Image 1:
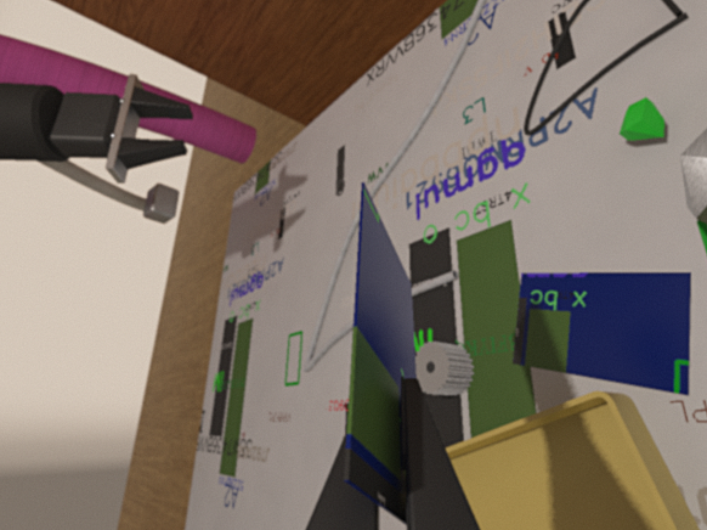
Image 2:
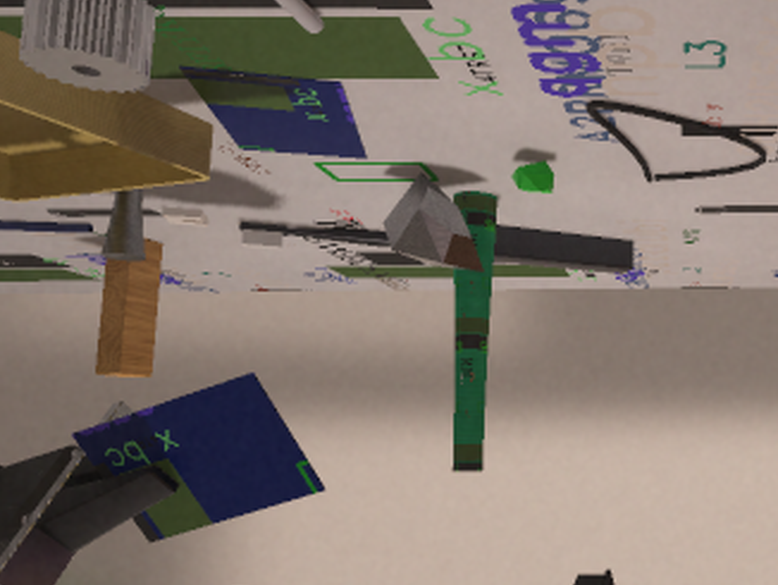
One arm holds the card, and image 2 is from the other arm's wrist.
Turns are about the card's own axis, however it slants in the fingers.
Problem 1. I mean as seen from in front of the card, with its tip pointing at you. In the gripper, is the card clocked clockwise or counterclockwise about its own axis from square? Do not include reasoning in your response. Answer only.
clockwise
